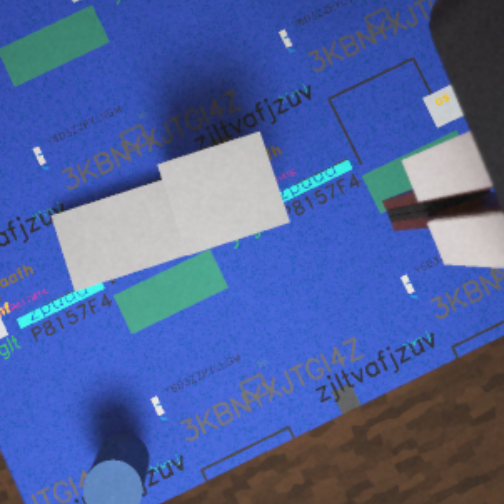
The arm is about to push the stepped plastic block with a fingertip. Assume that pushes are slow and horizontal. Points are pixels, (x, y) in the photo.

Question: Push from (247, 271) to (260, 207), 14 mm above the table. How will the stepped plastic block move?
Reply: It slides, and turns counterclockwise by about 25° (seen from above).
